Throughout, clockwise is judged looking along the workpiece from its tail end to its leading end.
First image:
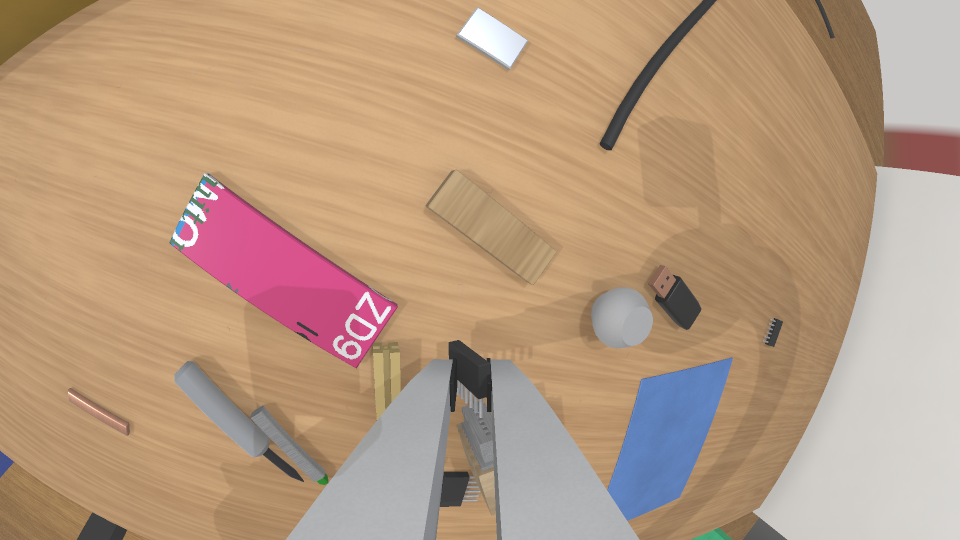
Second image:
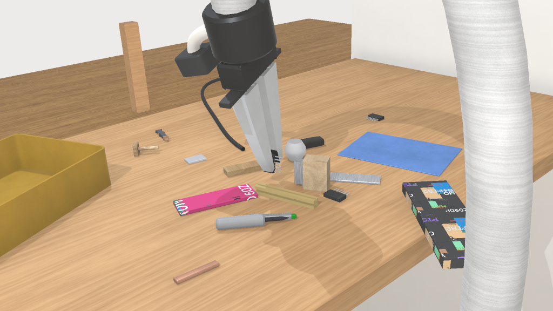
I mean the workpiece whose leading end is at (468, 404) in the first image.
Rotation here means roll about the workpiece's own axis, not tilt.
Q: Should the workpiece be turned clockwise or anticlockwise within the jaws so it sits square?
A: clockwise
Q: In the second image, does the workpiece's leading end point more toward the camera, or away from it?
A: toward
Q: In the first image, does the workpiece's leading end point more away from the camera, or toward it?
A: away
